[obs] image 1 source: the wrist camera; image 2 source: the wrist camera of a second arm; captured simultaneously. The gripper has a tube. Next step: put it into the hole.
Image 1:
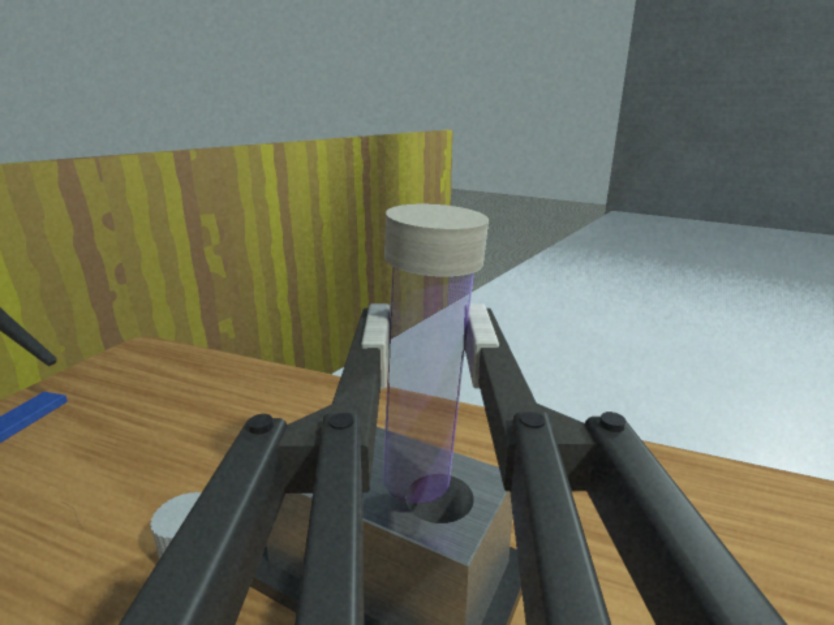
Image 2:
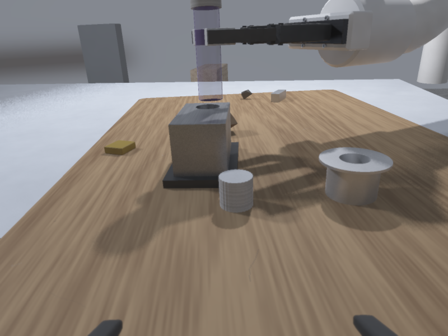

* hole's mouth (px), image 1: [439, 497]
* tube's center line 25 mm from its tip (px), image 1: [420, 419]
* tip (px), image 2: [210, 99]

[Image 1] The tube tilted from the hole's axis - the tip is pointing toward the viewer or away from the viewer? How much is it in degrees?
1.5° away
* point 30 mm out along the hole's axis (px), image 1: [441, 424]
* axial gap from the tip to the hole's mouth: 0.0077 m
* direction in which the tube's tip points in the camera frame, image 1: [-0.06, 0.91, 0.41]

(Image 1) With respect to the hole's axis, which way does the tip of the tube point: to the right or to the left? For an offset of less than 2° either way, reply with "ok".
left

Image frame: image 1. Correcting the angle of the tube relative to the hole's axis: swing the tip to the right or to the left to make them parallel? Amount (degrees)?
3.6° right
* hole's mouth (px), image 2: [207, 106]
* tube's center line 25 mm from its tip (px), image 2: [209, 72]
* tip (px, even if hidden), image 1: [416, 480]
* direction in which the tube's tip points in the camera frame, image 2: [0.04, 0.95, 0.32]
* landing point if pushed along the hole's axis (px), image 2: [211, 108]
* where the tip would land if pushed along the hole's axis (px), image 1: [416, 497]
